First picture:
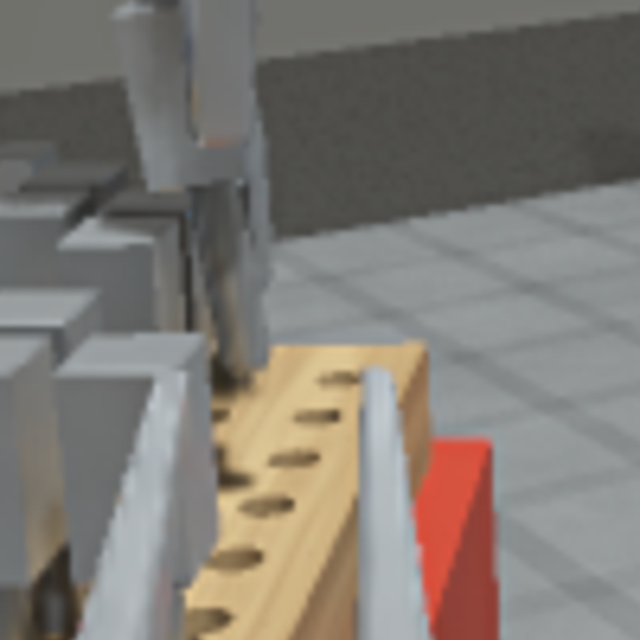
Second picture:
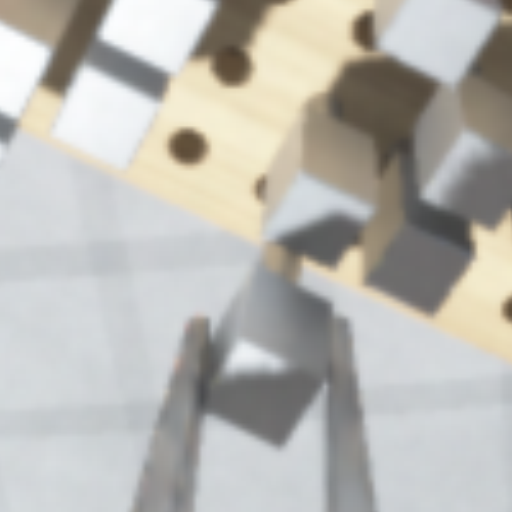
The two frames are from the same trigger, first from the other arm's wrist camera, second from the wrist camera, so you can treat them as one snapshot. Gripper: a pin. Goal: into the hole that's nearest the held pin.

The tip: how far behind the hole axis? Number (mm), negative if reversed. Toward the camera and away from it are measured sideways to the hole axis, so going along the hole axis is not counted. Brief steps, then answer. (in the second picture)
The second picture: tip at [283, 238], hole at [275, 189]
The first picture: tip at [250, 376], hole at [266, 506]
Let g be the gap along the axis, d the offset away from the second picture's camera, and s the offset to the right in the second picture
s ≈ 2.2 mm
In the second picture it looks 8.0 mm out along the axis: 0.48 g + 0.88 d - 0.01 s = 8.0
In the first picture it looks 17.3 mm out along the axis: 0.93 g + 0.06 d + 0.37 s = 17.3
Solving: g = 17.8 mm, d = -0.6 mm
Final answer: -0.6
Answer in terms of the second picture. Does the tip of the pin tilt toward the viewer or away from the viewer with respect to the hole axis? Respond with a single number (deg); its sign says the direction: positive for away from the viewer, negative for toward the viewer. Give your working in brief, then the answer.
If it were straight, the pin would be seen about 31° from end-on
It's seen about 23° from end-on
Its rear end leans 31 - 23 = 8° toward the viewer, so its tip points away from the viewer
Final answer: +8
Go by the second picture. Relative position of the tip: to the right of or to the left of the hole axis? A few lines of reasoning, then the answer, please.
Tip at [283, 238], hole at [275, 189]
Gap along the axis ≈ 17.8 mm
Pushed straight in, it lands at [288, 188]
Its miss has a component of 12.6 px to the right
Scale that way ≈ 5.59 px/mm
Offset = 12.6 / 5.59 = 2.3 mm
Final answer: Right
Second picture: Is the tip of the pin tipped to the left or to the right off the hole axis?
Right
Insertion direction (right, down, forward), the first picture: [0.05, 0.98, 0.20]
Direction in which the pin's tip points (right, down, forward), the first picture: [0.17, 0.95, 0.25]
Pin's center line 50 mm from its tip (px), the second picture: [262, 385]
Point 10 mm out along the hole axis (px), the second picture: [272, 217]
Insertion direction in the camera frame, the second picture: [-0.01, -0.45, 0.89]
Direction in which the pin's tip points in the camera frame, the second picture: [0.01, -0.33, 0.94]
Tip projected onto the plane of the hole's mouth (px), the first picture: [259, 500]
